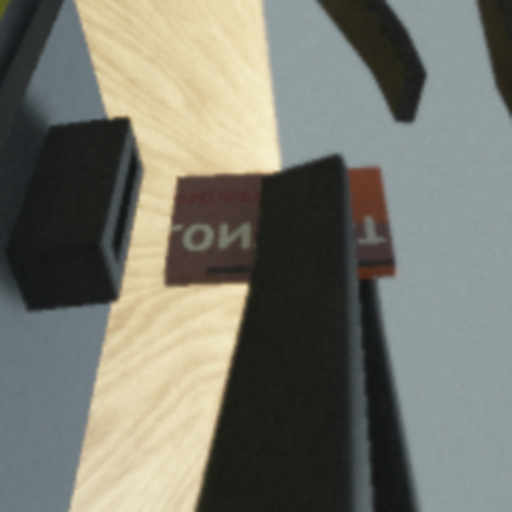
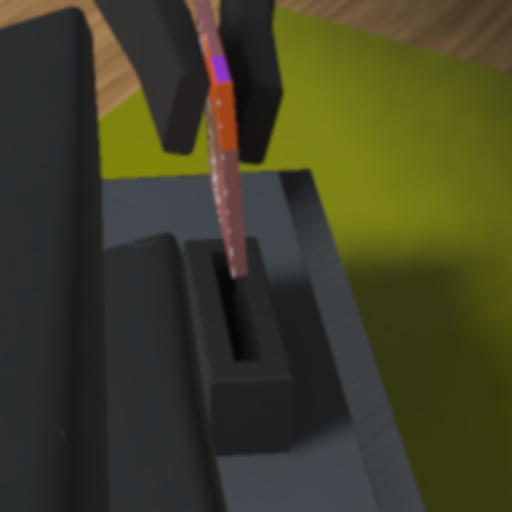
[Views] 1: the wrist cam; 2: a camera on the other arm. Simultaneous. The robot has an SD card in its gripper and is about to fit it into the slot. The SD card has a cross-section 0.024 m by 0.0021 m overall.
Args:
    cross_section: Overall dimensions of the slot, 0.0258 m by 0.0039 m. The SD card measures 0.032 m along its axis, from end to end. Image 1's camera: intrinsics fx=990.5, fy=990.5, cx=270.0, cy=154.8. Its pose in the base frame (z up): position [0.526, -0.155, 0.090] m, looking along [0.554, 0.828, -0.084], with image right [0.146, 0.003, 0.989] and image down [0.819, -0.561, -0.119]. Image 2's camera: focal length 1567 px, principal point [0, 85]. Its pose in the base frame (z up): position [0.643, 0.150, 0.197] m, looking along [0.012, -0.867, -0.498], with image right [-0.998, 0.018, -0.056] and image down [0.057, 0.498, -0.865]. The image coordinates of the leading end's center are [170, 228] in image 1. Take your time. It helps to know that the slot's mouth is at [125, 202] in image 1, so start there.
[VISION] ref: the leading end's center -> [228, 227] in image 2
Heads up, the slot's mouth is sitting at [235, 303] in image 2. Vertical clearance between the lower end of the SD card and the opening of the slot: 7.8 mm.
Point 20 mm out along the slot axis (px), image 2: [237, 189]
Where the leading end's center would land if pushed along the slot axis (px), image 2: [227, 270]
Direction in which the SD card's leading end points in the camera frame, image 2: [0.14, 0.86, 0.50]
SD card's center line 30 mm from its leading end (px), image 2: [213, 51]
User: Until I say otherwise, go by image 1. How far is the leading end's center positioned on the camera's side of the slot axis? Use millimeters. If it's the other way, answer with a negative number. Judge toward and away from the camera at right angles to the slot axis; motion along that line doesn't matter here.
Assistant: 6.5
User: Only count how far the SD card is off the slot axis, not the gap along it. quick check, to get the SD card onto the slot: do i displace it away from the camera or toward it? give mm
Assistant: away from the camera, 6.5 mm
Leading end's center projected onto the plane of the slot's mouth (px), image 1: [118, 234]
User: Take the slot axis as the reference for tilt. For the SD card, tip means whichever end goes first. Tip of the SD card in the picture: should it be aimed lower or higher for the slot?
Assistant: lower
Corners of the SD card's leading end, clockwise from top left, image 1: [176, 176], [178, 186], [164, 287], [162, 276]
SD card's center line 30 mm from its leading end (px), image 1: [374, 218]
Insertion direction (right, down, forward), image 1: [-0.99, 0.12, 0.08]
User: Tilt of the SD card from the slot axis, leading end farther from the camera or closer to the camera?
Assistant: Closer
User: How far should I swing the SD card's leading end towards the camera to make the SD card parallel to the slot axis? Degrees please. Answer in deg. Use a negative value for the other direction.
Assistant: -3.1
